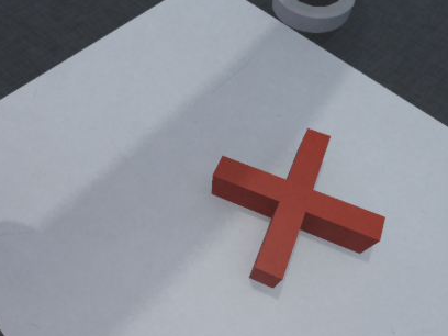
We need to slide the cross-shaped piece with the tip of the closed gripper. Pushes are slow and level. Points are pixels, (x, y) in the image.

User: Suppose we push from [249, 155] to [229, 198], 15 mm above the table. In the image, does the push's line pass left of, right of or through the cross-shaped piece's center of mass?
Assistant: Left of it

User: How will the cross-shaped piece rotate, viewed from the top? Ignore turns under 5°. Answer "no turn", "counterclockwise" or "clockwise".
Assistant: counterclockwise
